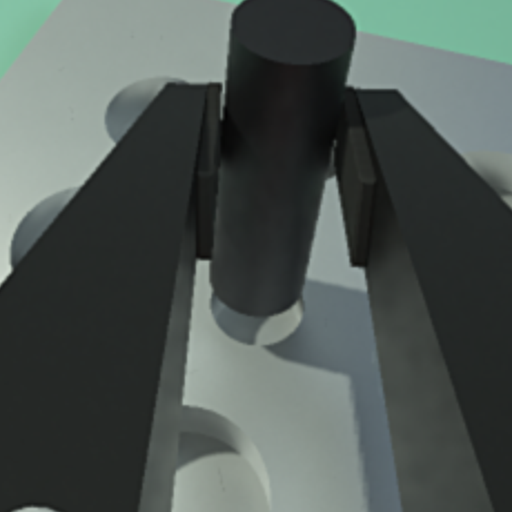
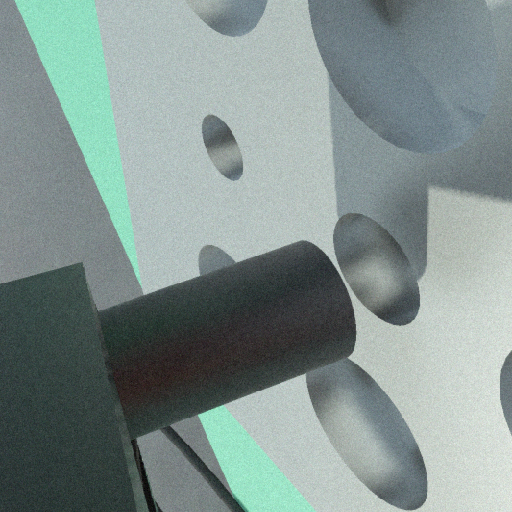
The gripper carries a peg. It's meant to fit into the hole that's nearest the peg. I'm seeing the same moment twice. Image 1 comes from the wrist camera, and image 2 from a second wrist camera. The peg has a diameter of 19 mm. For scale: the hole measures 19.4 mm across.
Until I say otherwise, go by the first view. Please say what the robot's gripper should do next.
Tilt the peg's rear end 6° left and 6° to the near side, pivoting on its tip. Then guide it straight in.

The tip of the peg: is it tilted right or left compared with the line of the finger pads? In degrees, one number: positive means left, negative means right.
3
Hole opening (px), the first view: (256, 302)
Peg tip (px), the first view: (256, 276)
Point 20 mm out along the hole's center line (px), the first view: (256, 249)
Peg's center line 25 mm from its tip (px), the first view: (268, 191)
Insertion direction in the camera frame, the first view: [0.08, 0.68, 0.73]
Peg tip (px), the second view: (320, 299)
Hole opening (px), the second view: (374, 269)
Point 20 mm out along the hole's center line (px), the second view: (269, 326)
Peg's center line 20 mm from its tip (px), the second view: (202, 342)
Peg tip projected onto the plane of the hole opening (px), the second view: (375, 269)
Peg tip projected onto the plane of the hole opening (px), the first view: (256, 303)

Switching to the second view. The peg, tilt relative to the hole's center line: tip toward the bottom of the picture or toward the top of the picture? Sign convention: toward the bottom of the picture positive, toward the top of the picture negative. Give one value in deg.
8

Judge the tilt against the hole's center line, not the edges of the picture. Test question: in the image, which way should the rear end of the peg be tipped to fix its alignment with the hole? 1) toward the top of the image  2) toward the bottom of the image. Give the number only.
2
